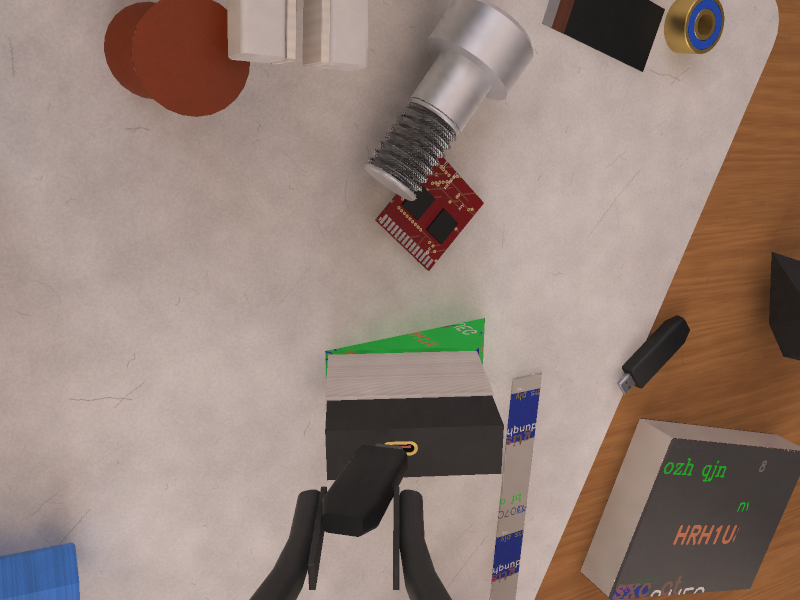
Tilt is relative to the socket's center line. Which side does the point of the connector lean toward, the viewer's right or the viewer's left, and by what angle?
The viewer's right, 16°

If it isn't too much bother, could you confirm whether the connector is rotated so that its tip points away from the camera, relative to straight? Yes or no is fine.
Yes

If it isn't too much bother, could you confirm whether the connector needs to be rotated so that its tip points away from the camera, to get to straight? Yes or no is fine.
No

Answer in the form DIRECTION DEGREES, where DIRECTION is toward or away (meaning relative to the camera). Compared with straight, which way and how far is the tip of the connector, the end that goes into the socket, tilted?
away 9

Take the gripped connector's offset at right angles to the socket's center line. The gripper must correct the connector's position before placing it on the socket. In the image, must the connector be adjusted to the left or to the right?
To the right

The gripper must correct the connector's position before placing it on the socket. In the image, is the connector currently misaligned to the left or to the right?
To the left

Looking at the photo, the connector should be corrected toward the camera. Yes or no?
No

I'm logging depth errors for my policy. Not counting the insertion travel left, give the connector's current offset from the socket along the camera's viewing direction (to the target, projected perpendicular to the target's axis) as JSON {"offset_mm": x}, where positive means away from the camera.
{"offset_mm": -2.9}
